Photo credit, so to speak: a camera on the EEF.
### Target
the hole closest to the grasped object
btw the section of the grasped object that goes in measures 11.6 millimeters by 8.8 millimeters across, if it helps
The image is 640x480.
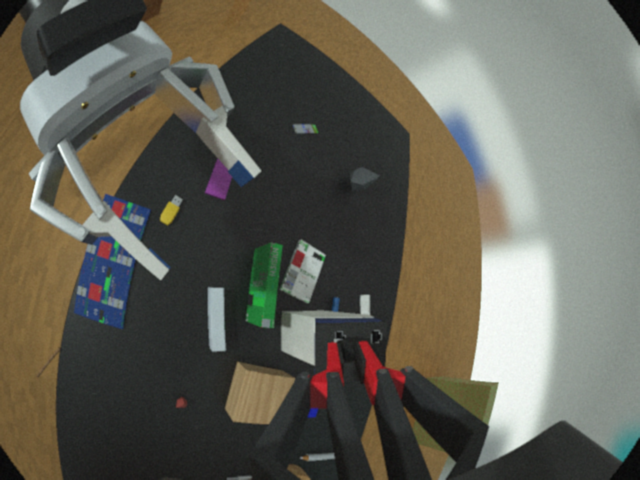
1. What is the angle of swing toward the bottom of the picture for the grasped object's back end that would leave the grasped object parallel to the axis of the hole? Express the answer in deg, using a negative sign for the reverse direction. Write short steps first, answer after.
Tip at (337, 345)
30 mm back along its center line: (346, 352)
If it were straight, that would be at (341, 354)
The difference has a component of 1.6 px toward the top of the picture
At about 1.27 px/mm, that's 1.6 / 1.27 = 1.3 mm
Its back end leans asin(1.3 / 30) = 2° that way, so its tip points toward the bottom of the picture
So: +2
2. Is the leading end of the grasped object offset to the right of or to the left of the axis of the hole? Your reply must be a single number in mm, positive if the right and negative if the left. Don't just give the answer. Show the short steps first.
Tip at (337, 345), hole at (338, 338)
Gap along the axis ≈ 23.5 mm
Pushed straight in, it lands at (335, 340)
Its miss has a component of 3.3 px to the left
Scale that way ≈ 1.05 px/mm
Offset = 3.3 / 1.05 = 3.1 mm
So: -3.1
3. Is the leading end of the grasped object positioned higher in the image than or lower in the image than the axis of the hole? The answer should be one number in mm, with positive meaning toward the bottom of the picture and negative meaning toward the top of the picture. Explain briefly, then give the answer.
Tip at (337, 345), hole at (338, 338)
Gap along the axis ≈ 23.5 mm
Pushed straight in, it lands at (335, 340)
Its miss has a component of 1.9 px toward the bottom of the picture
Scale that way ≈ 1.0 px/mm
Offset = 1.9 / 1.0 = 1.9 mm
So: +1.9
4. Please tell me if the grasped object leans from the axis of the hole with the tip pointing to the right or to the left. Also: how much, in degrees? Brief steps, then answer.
Tip at (337, 345)
30 mm back along its center line: (346, 352)
If it were straight, that would be at (341, 354)
The difference has a component of 5.3 px to the right
At about 1.36 px/mm, that's 5.3 / 1.36 = 3.9 mm
Its back end leans asin(3.9 / 30) = 7° that way, so its tip points to the left
So: Left, 7 degrees
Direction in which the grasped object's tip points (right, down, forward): [-0.13, 0.25, 0.96]
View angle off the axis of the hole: 12 degrees
